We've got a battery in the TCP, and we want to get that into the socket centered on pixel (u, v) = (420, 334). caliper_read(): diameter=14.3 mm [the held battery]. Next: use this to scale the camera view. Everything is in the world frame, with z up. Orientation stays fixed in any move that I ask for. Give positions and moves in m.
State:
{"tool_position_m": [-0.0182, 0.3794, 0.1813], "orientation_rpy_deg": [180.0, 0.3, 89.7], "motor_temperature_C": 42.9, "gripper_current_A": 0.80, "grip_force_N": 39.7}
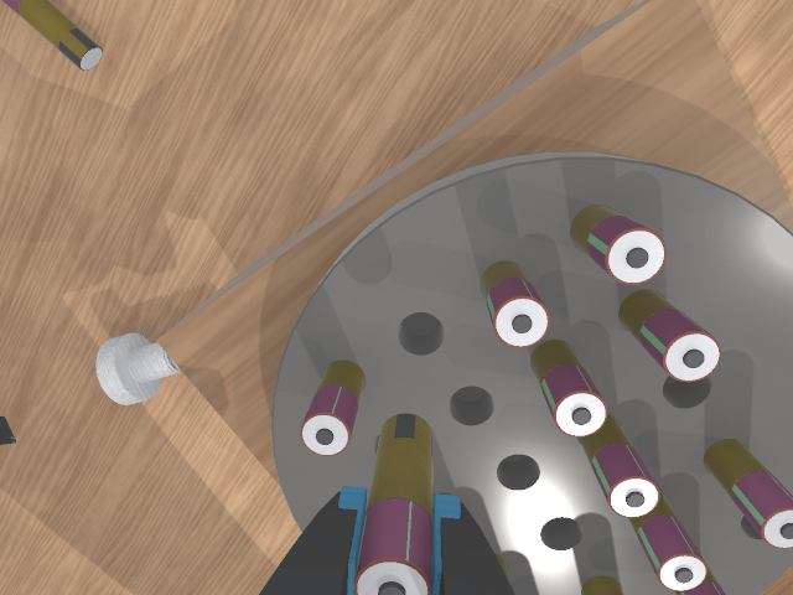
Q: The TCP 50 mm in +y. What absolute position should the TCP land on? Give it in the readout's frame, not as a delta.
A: [-0.0182, 0.4294, 0.1813]
